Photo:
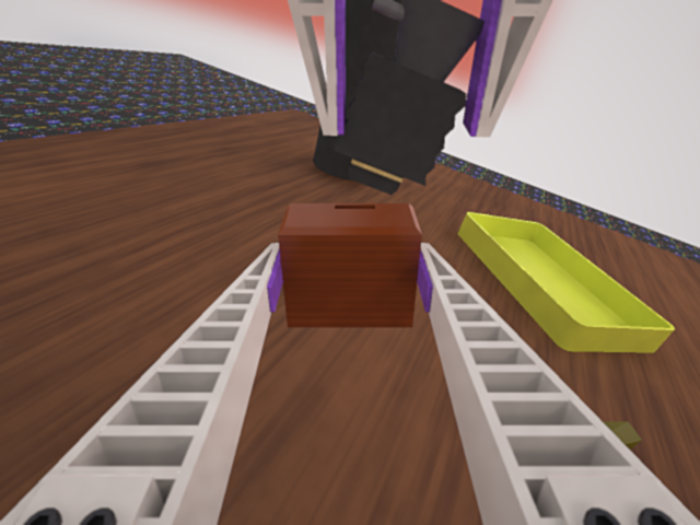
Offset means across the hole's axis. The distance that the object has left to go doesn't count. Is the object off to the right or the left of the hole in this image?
The right

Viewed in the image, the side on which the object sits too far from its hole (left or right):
Right

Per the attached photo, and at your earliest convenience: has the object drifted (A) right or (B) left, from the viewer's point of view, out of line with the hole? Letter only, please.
A

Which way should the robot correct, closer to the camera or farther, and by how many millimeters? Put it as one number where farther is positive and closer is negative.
+32.6 mm

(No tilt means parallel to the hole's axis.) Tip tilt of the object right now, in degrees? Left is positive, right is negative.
+21°

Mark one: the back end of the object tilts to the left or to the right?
right

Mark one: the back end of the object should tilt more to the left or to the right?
left
